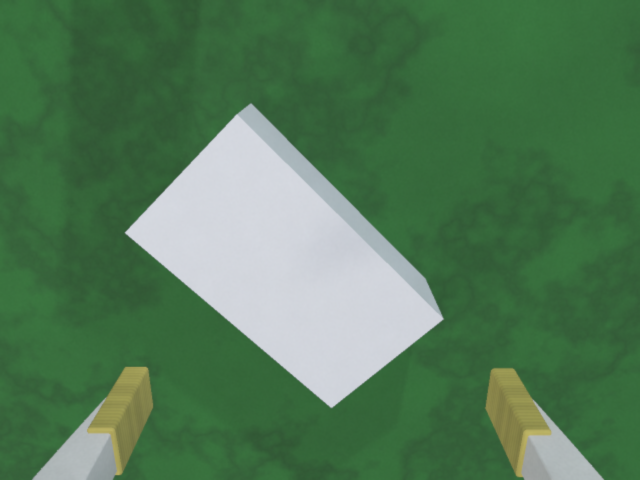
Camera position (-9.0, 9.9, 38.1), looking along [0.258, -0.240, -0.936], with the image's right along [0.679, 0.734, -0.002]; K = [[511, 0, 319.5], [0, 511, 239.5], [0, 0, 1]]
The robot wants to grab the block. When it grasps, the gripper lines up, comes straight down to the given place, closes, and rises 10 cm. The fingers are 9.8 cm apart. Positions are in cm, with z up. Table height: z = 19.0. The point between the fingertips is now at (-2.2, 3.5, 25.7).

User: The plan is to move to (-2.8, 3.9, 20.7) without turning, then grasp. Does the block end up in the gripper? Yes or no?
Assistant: Yes
